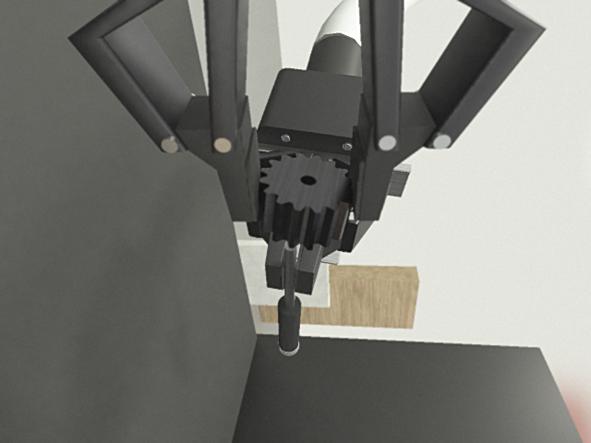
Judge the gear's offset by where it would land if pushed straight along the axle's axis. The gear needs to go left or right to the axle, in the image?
Left

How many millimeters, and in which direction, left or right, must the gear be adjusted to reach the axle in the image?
4 mm, left

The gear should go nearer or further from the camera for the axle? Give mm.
Further, 1 mm.

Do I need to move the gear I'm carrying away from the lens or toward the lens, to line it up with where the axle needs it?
I need to move it away from the lens.

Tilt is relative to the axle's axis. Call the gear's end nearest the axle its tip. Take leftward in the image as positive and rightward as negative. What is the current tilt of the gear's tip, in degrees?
5.6°

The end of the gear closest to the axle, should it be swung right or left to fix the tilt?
It should be swung right.

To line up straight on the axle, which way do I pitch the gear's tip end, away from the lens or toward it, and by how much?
Away from the lens, 10.9°
